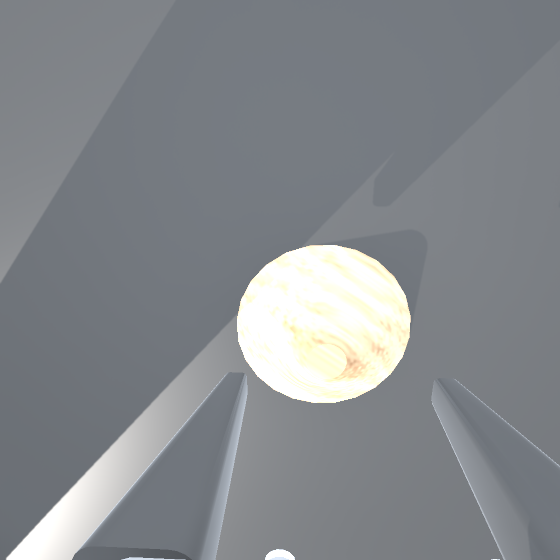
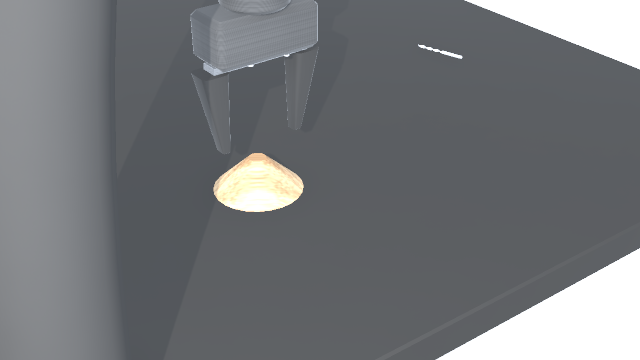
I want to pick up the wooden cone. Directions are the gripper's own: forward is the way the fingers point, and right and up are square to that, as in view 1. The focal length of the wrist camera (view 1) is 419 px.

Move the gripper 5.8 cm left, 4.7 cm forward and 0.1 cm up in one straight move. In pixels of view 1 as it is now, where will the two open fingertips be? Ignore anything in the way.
(134, 323) and (273, 326)

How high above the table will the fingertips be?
0.0 cm

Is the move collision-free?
No.
